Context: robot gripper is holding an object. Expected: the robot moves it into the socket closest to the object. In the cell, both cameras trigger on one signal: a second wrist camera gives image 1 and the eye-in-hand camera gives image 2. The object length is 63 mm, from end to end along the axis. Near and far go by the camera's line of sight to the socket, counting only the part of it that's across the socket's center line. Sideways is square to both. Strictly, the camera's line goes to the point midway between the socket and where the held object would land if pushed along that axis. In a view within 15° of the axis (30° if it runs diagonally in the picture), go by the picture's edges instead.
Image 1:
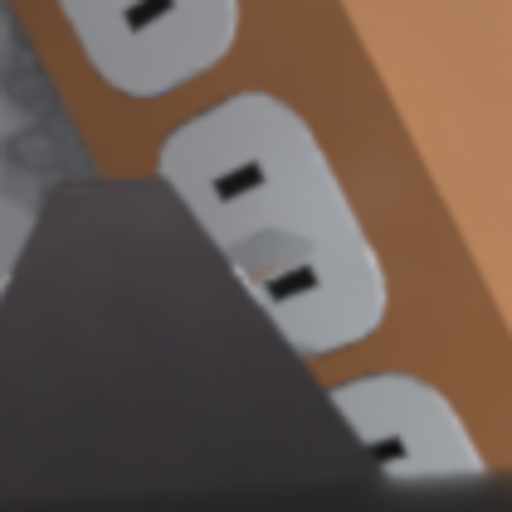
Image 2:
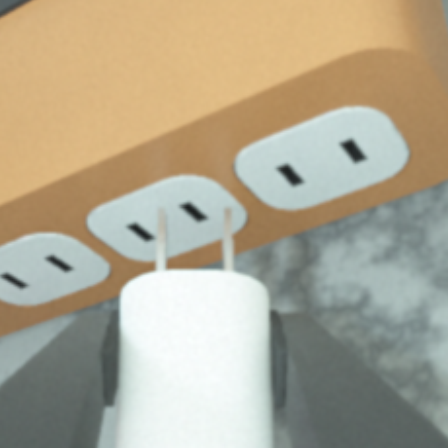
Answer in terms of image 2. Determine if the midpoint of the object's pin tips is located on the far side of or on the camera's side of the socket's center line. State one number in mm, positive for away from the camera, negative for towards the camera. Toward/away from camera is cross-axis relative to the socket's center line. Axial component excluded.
-5
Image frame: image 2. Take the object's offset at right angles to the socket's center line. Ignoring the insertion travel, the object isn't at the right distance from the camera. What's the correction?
Move it farther from the camera.
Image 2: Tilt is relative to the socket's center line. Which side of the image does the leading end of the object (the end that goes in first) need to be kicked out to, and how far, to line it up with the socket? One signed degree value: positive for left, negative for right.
2°
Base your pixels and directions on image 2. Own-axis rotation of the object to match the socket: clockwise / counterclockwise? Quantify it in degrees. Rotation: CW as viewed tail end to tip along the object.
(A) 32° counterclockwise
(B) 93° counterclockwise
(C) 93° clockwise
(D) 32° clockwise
A
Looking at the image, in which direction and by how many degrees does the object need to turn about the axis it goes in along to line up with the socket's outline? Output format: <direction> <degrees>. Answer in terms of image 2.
counterclockwise 32
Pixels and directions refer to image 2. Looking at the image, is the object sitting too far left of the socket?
No
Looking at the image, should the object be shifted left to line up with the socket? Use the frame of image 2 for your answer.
Yes
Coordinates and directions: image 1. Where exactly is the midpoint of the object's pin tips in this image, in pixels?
[293, 292]
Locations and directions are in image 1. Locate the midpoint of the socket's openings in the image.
[265, 232]
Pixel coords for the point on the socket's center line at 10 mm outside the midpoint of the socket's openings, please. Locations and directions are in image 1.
[209, 265]
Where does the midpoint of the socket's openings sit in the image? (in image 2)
[167, 222]
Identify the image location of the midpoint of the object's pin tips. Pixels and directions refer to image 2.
[194, 214]
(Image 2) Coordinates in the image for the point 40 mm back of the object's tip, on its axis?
[194, 407]
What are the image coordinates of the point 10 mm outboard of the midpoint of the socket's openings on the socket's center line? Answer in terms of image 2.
[168, 265]
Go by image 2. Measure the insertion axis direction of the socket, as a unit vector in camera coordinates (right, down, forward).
[-0.04, -0.89, 0.45]
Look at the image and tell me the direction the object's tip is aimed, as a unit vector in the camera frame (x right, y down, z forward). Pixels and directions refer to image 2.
[0.00, -0.91, 0.42]
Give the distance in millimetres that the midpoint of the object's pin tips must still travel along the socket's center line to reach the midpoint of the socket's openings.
1 mm
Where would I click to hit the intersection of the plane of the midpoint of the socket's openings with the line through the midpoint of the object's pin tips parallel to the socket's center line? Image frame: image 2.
[194, 208]
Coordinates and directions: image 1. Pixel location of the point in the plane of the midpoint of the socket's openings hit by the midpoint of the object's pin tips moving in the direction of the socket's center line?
[301, 287]
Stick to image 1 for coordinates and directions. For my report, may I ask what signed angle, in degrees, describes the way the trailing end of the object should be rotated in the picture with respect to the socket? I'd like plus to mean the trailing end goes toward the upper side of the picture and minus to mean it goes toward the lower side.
-3°
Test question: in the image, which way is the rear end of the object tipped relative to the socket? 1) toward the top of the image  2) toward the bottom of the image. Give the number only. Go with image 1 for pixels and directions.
1
